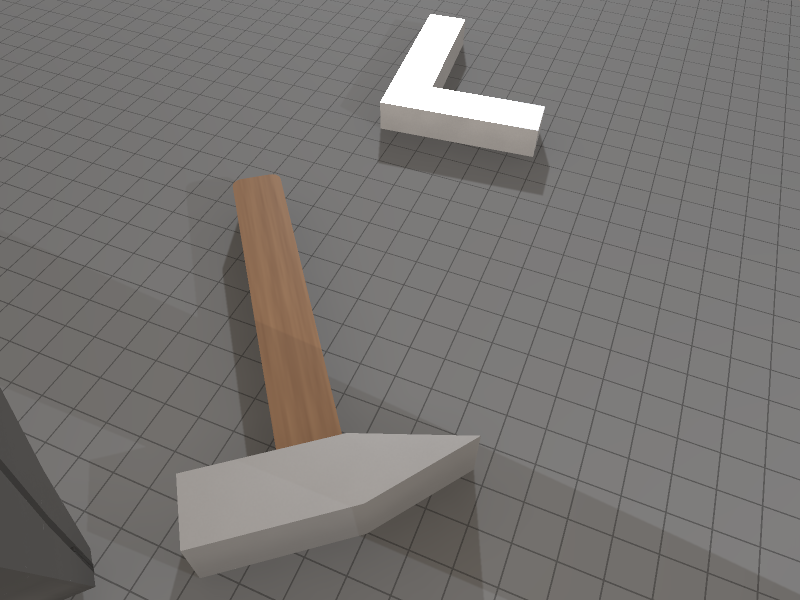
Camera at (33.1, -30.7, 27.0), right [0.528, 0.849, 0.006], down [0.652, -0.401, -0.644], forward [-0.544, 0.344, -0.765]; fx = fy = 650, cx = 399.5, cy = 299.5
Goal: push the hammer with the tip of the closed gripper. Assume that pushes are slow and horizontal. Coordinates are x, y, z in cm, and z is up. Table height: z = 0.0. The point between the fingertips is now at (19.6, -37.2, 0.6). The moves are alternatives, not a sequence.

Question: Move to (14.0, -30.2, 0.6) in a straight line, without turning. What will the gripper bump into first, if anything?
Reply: Nothing

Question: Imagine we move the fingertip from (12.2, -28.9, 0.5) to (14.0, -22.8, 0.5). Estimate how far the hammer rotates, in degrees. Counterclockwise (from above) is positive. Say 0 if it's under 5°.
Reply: -29

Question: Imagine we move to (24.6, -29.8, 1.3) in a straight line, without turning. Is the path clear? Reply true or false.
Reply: false

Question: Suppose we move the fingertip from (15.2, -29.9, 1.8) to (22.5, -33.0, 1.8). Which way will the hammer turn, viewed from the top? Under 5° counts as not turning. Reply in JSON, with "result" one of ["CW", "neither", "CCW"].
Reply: {"result": "CCW"}

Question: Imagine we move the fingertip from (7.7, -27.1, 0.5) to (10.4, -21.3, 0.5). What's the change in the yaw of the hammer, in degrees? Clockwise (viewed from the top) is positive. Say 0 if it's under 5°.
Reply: 23

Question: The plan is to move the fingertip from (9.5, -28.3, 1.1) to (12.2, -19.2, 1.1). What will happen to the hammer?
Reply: It slides, and turns clockwise by about 35° (seen from above).
